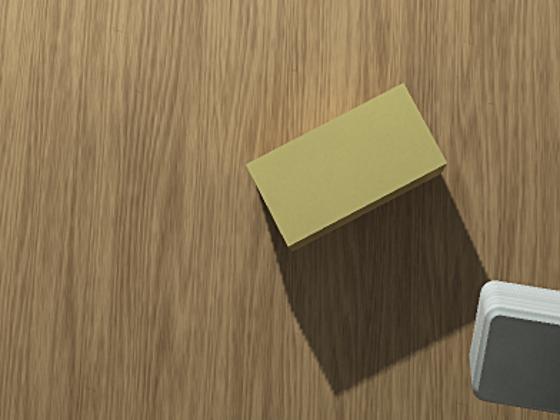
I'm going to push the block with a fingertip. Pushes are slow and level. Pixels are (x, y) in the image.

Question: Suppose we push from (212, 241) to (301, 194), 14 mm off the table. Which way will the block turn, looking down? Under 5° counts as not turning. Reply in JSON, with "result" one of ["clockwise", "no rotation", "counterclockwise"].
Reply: {"result": "no rotation"}
